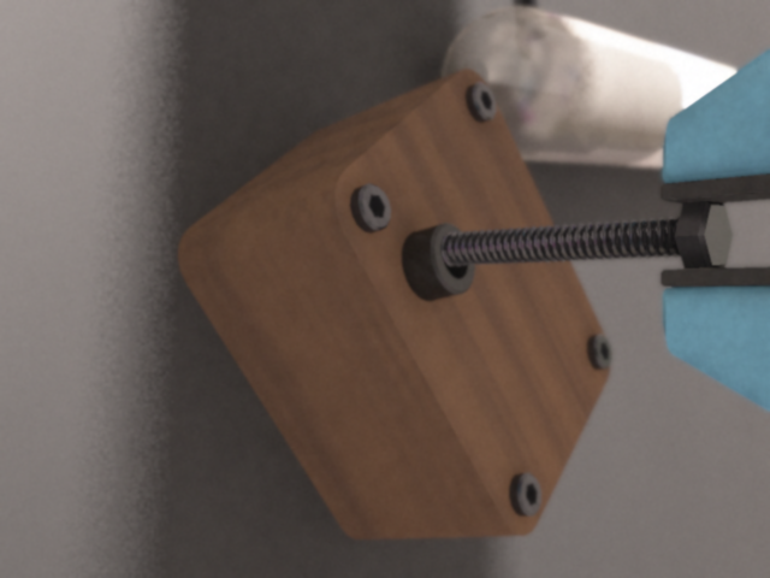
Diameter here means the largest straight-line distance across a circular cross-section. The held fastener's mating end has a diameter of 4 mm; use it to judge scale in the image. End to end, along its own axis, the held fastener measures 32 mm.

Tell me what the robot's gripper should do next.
Swing the held fastener's rear end 9.5 degrees up in the image and 5.9 degrees away from the camera, pivoting on its tip. Move the held fastener 1.2 mm down in the image and 6.5 mm away from the camera. Then guide it straight in.
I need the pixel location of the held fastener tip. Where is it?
(449, 249)
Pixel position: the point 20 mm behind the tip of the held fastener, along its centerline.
(602, 241)
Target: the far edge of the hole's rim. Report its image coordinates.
(467, 254)
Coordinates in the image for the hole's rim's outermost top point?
(450, 236)
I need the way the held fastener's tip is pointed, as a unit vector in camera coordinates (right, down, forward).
[-0.73, 0.00, 0.69]
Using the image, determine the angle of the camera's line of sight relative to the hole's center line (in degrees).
56.1
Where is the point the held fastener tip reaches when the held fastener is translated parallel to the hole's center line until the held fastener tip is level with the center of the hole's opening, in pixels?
(423, 256)
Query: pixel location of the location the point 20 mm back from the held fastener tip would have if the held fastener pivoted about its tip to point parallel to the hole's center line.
(606, 206)
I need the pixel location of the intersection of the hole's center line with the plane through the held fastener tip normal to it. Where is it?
(481, 251)
